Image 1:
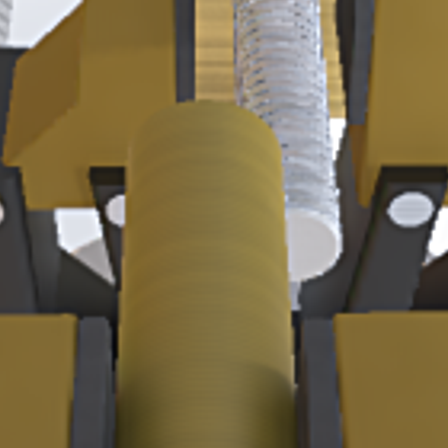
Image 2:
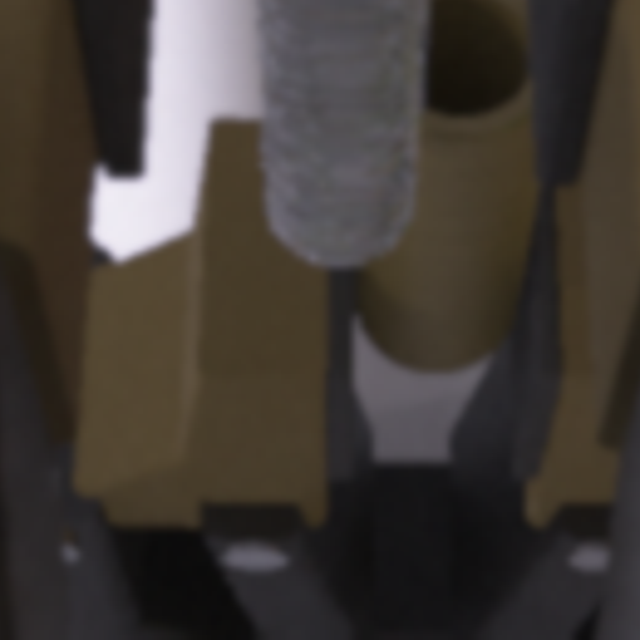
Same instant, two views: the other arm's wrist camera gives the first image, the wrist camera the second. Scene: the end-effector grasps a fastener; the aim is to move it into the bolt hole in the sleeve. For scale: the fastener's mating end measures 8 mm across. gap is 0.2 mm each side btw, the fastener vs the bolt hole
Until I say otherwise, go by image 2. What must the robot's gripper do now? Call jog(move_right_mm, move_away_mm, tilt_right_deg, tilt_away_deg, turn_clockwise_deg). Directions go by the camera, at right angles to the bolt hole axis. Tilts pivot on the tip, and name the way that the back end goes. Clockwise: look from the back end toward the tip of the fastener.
jog(6.1, 9.9, 0, 0, 0)
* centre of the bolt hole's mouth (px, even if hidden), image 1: (204, 156)
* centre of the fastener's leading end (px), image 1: (291, 248)
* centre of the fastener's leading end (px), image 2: (340, 203)
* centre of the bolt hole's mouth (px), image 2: (460, 53)
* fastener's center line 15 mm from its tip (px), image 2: (341, 70)
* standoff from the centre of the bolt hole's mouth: 0.1 mm
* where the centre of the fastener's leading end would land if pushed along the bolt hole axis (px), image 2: (340, 204)
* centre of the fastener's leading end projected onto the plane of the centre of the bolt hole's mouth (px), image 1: (291, 250)
